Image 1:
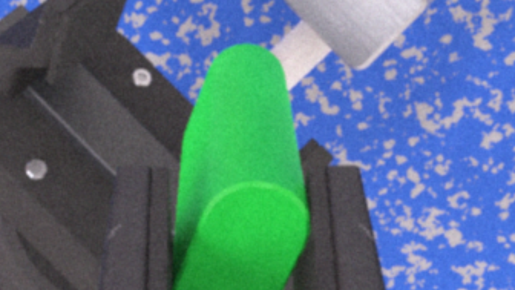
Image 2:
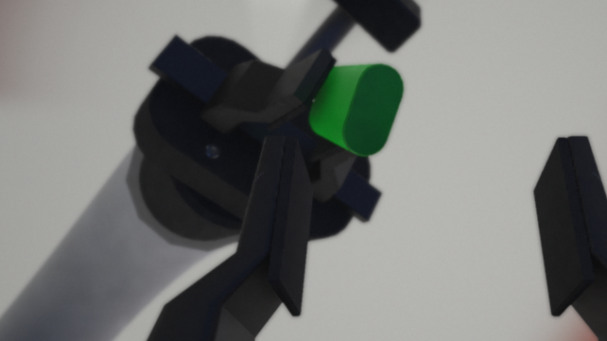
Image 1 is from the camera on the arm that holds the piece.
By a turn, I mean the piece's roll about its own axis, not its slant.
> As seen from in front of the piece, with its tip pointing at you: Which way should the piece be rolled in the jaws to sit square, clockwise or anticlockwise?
clockwise
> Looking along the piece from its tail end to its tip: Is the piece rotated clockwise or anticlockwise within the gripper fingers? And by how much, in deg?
clockwise, 19.2 degrees
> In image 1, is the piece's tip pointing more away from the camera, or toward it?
away
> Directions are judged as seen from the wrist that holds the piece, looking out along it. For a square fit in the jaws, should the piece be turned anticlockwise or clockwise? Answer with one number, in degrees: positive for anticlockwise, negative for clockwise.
19.2
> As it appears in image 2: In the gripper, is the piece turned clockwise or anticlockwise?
anticlockwise
